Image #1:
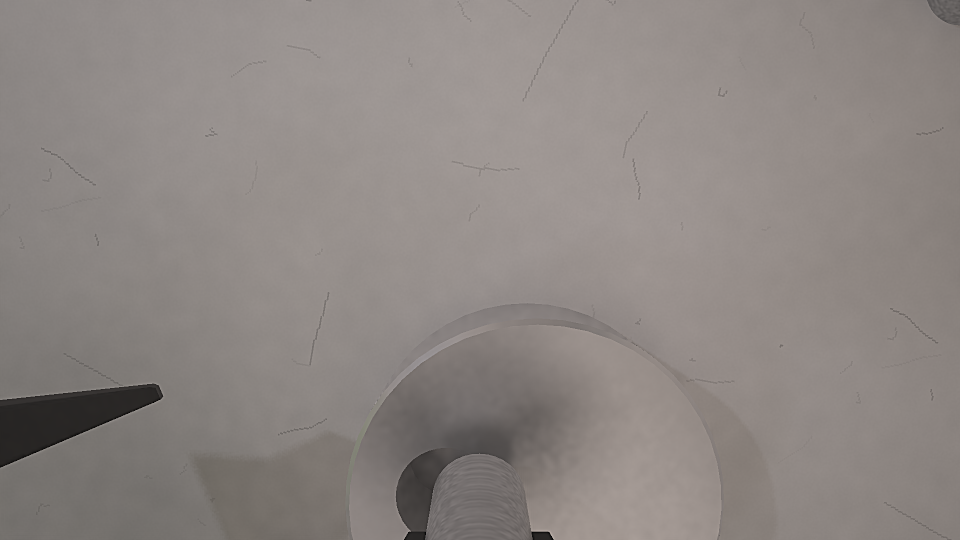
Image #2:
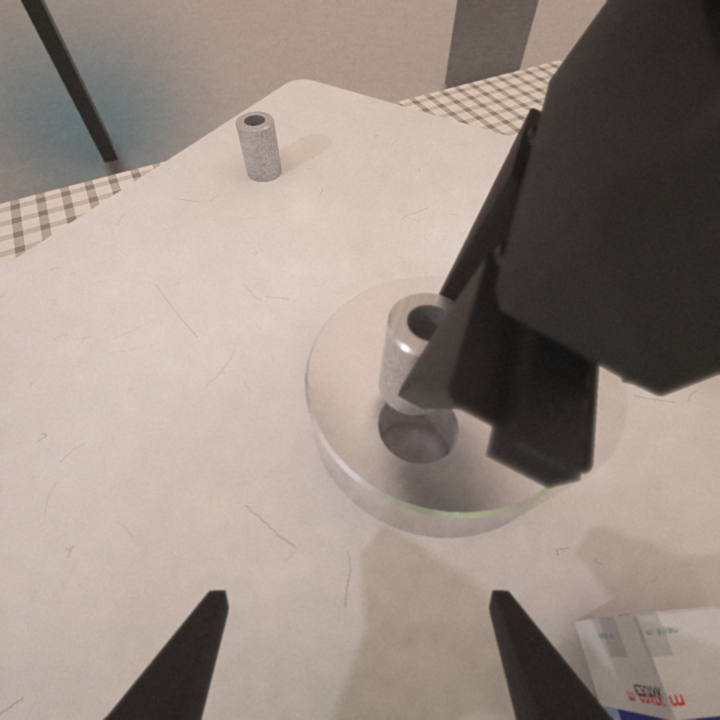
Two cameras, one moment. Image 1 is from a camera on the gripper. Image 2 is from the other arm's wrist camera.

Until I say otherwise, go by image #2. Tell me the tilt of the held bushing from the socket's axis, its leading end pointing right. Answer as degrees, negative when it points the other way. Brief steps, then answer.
Leading end at (412, 384)
20 mm back along its center line: (423, 345)
If it were straight, that would be at (420, 344)
The difference has a component of 3.4 px right
At about 3.88 px/mm, that's 3.4 / 3.88 = 0.9 mm
Its rear end leans asin(0.9 / 20) = 3° that way, so its leading end points left
So: -3
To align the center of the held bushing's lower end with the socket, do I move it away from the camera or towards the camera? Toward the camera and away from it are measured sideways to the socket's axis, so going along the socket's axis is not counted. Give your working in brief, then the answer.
Image #2: leading end at (412, 384), socket at (418, 425)
Image #1: leading end at (478, 497), socket at (446, 497)
Let g be the gap along the axis, d the offset away from image #2's camera, and s the offset to the right in image #2
s ≈ -4.4 mm
In image #2 it looks 11.2 mm out along the axis: 0.45 g + 0.89 d + 0.03 s = 11.2
In image #1 it looks -0.7 mm out along the axis: 0.5 g - 0.18 d + 0.85 s = -0.7
Solving: g = 9.0 mm, d = 8.2 mm
So: Towards
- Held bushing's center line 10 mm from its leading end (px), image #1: (478, 526)
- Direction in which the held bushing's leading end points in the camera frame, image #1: [0.00, -0.12, 0.99]
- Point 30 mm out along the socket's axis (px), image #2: (432, 371)
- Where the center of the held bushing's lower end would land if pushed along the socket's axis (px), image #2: (409, 399)
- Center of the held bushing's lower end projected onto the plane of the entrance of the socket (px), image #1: (478, 476)
